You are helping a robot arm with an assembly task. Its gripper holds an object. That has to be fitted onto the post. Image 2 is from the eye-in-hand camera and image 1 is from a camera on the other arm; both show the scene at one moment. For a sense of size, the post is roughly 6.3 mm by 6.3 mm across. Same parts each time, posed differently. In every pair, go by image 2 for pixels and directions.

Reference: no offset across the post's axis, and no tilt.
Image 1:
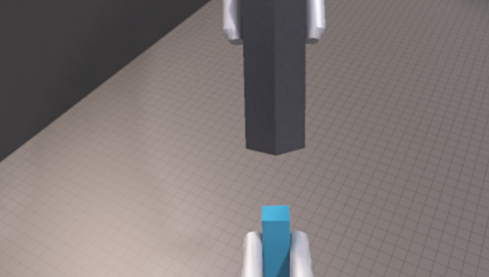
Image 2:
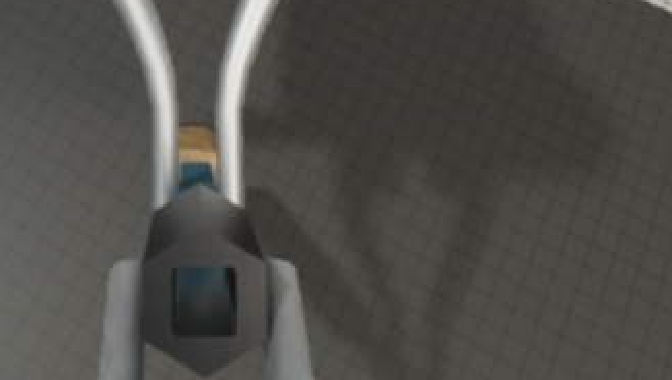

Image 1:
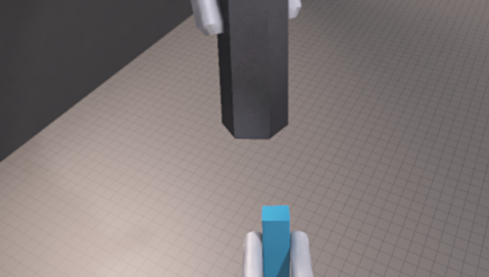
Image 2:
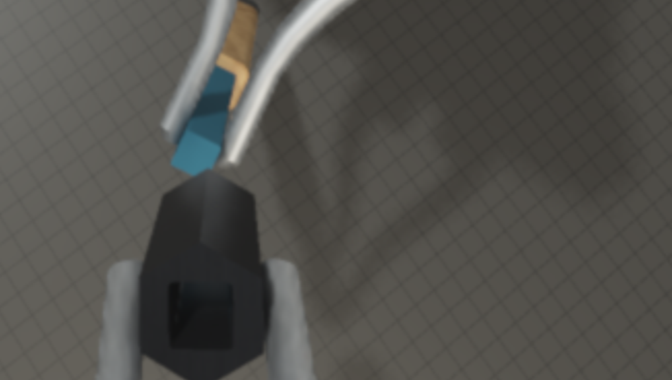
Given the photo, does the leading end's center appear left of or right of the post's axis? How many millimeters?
4.2 mm right
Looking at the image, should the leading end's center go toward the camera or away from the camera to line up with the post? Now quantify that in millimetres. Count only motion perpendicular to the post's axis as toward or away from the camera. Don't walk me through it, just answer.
1.5 mm toward
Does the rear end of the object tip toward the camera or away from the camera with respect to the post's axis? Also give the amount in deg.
7° toward
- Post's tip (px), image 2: (196, 155)
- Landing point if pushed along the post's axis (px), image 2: (219, 171)
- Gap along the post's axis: 21.5 mm

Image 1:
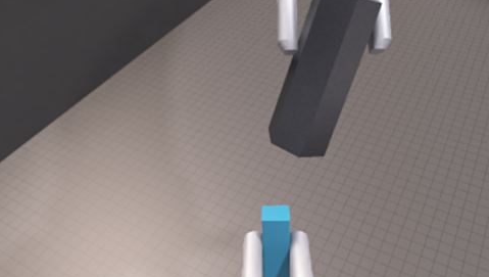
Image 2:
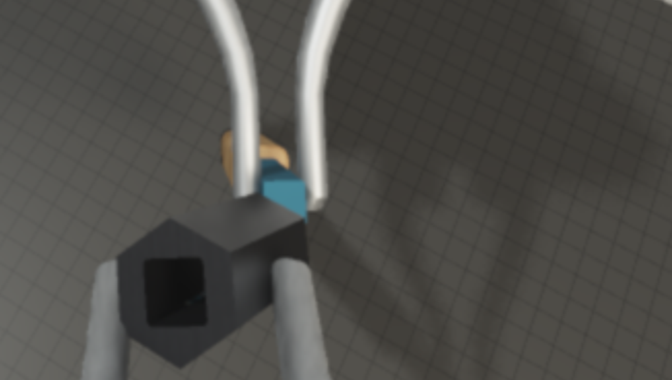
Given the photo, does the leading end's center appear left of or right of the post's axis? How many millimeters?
4.7 mm left
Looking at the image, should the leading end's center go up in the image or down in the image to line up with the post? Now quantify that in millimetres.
4.3 mm up
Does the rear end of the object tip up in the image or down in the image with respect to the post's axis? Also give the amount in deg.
1° up
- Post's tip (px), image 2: (285, 202)
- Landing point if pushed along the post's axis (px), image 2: (255, 231)
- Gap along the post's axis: 15.5 mm

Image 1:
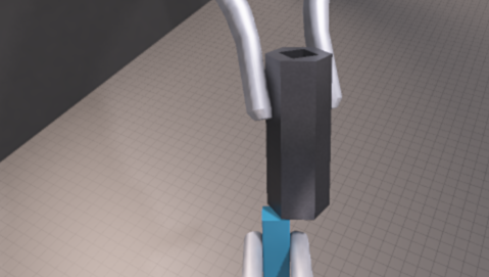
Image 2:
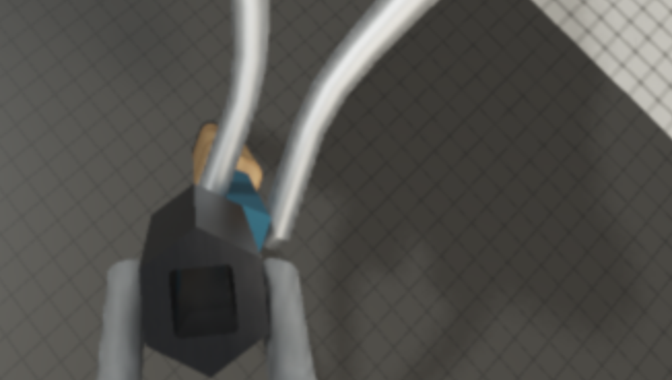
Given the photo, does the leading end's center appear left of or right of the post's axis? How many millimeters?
6.1 mm left
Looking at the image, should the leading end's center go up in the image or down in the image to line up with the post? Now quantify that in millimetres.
0.9 mm up
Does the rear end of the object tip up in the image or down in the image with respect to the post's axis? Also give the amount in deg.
0°
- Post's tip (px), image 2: (242, 230)
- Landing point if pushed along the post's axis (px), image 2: (199, 237)
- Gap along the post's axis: 0.2 mm

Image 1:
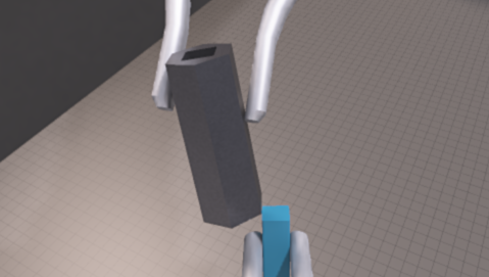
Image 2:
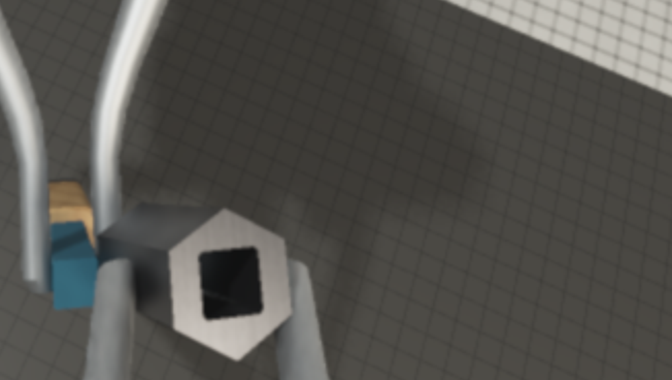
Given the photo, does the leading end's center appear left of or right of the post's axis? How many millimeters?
9.2 mm right
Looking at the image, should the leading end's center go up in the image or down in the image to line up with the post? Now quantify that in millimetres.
3.4 mm down
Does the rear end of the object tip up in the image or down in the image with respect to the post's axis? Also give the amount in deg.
4° up
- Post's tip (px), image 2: (75, 283)
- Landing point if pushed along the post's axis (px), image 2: (141, 256)
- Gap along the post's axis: 2.8 mm
